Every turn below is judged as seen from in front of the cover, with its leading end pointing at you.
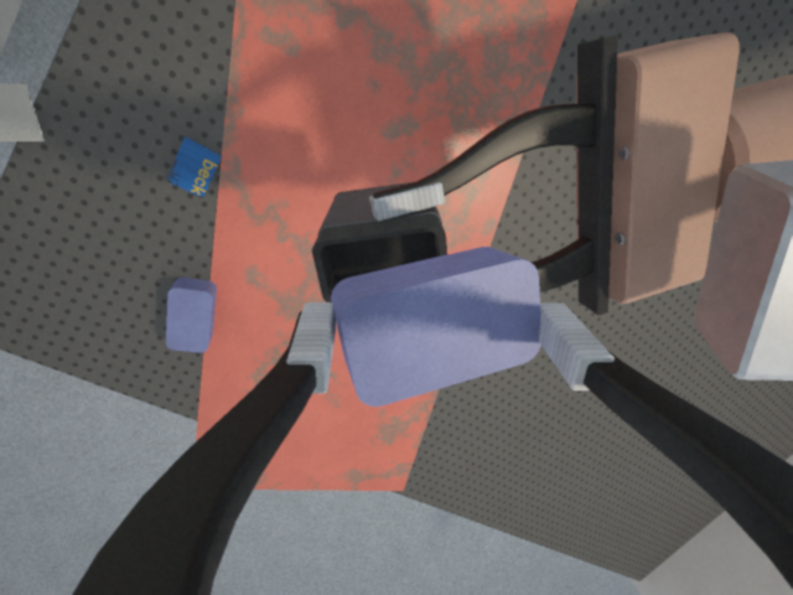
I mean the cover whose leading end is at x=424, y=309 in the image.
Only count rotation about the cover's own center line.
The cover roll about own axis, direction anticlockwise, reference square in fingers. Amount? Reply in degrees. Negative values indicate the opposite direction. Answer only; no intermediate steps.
-11
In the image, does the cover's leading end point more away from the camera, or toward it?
Away
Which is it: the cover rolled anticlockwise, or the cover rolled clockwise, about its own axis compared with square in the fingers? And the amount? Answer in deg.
Clockwise, 11°
